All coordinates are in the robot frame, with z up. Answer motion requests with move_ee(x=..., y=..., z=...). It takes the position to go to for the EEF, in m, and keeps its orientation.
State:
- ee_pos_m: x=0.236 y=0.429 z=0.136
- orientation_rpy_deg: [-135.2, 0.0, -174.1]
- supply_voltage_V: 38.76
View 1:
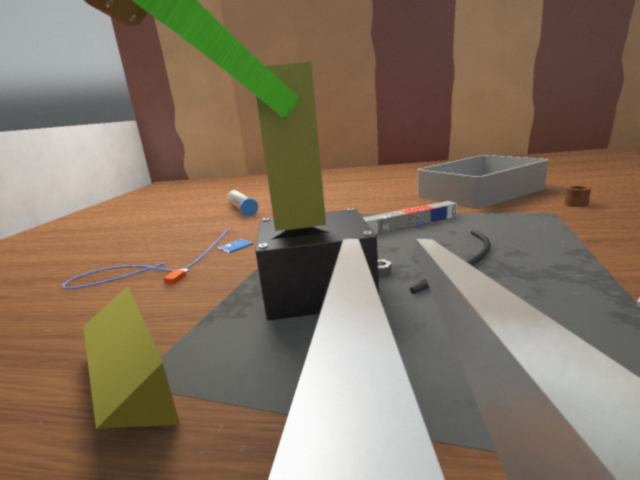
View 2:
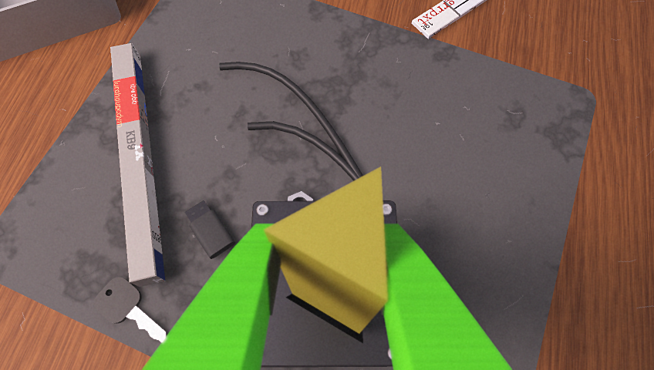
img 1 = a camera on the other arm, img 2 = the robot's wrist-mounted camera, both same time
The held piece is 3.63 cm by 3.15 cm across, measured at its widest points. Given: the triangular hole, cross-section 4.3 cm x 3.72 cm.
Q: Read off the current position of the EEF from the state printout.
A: x=0.236 y=0.429 z=0.136

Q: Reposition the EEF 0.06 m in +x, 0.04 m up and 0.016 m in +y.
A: move_ee(x=0.296, y=0.445, z=0.176)
